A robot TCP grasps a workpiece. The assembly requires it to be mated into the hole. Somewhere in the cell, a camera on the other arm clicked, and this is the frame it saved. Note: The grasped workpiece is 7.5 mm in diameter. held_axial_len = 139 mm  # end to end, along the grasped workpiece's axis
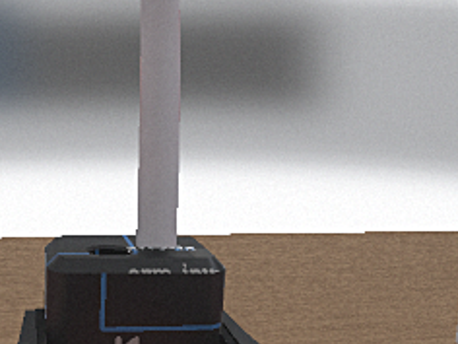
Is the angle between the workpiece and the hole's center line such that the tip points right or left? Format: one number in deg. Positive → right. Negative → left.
0

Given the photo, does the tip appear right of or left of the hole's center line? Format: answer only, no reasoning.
right

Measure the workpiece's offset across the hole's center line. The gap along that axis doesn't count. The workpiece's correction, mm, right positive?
-8.6 mm

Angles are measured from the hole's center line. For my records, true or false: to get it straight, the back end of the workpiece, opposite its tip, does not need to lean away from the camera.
True

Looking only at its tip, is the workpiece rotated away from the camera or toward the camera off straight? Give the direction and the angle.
Toward the camera, 11°
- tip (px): (156, 246)
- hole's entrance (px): (109, 250)
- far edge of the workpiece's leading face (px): (155, 246)
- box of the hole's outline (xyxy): [88, 245, 131, 255]
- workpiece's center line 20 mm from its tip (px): (159, 138)
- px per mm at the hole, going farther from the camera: 1.2
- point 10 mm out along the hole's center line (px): (111, 196)
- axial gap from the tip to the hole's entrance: 1.0 mm
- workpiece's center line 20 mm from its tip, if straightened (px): (159, 137)
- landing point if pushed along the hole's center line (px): (155, 252)
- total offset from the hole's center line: 8.6 mm
